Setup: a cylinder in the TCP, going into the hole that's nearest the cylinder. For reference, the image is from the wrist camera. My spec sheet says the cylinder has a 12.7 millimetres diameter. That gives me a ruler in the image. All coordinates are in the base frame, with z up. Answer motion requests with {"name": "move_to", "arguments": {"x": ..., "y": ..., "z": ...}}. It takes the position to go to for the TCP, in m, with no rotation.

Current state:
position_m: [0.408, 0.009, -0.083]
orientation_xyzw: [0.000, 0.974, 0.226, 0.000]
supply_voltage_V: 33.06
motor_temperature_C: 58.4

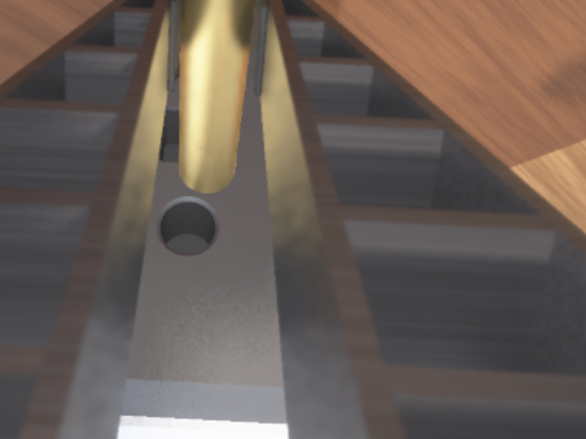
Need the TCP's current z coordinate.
-0.083 m
